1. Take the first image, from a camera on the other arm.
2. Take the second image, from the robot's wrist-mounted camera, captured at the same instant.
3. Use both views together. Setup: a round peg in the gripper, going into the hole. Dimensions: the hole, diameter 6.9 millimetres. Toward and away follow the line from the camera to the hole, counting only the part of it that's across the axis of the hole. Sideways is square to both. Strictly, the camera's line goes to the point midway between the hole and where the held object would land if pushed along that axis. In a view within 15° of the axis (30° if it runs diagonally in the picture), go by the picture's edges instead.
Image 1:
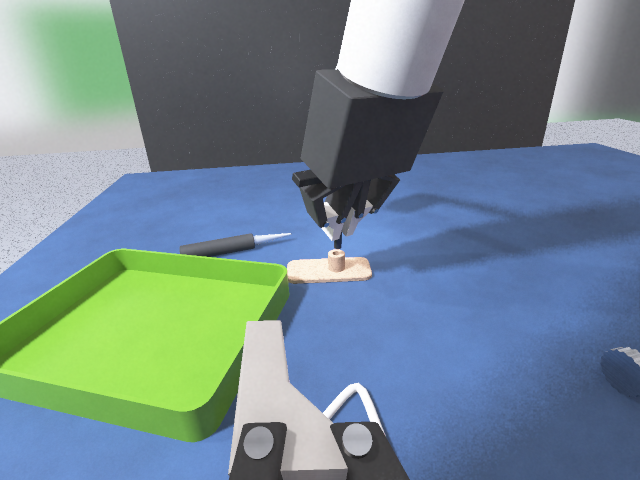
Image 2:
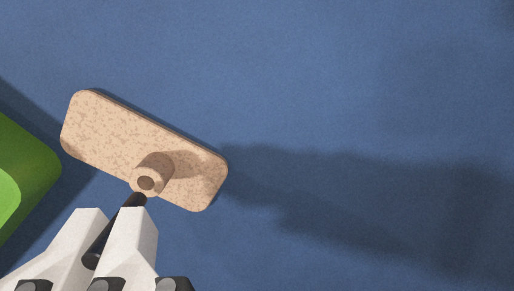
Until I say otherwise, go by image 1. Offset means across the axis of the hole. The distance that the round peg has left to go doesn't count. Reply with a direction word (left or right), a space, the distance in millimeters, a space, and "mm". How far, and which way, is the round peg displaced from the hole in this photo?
right 1.2 mm
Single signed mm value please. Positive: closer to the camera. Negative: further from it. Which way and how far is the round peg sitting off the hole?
2.4
